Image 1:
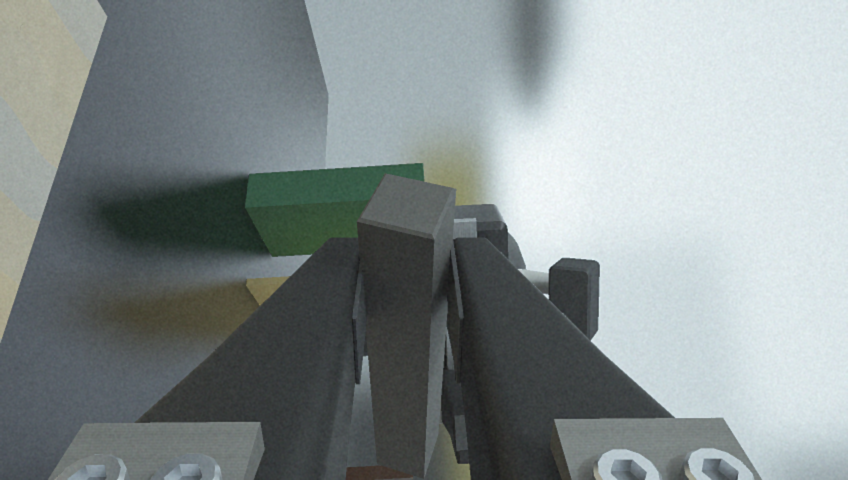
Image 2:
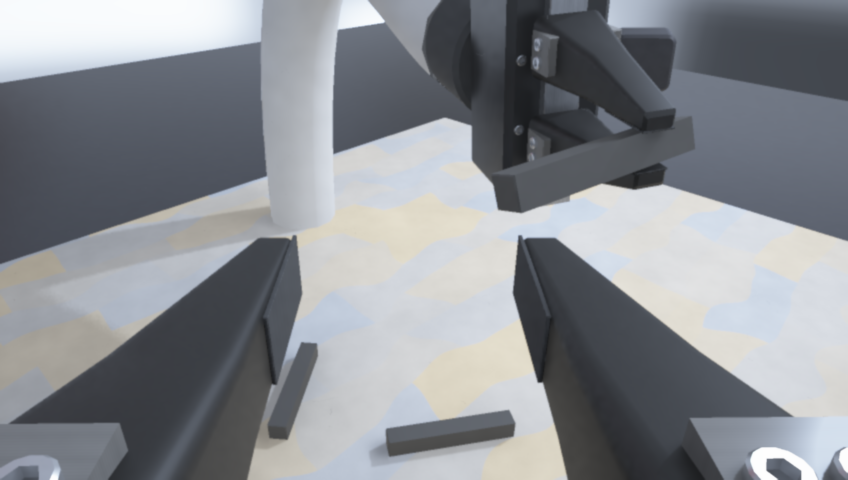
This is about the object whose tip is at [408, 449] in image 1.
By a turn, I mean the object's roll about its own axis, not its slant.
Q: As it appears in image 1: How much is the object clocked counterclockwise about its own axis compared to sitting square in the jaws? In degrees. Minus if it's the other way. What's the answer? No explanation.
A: -19
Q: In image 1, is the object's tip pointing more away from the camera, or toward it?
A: Away
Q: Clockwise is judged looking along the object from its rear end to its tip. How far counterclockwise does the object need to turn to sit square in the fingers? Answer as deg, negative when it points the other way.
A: 19
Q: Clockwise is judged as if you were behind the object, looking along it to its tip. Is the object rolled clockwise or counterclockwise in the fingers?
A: Clockwise
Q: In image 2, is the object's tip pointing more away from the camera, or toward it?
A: Toward
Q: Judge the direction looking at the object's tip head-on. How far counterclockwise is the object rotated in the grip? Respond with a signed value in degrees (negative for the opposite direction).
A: 19
